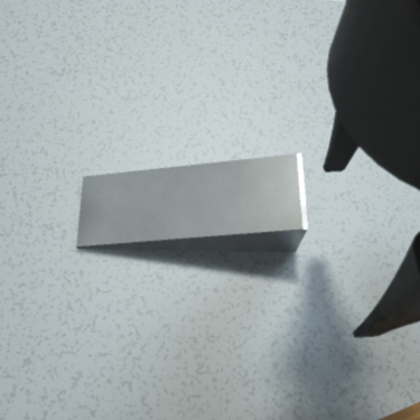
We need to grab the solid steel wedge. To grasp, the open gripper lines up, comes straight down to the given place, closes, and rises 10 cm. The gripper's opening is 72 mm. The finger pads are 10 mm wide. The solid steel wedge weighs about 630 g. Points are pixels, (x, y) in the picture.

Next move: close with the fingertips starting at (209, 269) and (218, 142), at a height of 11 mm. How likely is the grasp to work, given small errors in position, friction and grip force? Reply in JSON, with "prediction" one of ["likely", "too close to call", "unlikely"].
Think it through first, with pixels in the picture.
Way in: clear.
The fingers overlap it by 12 mm from their tips.
Width at the pads: 40 mm
Once gripped, the pads press on it head-on.
Weight: about 630 g
Center of mass: (217, 206), 2 mm horizontally from the middle of where it's gripped
The pads can hold that.
Answer: {"prediction": "likely"}
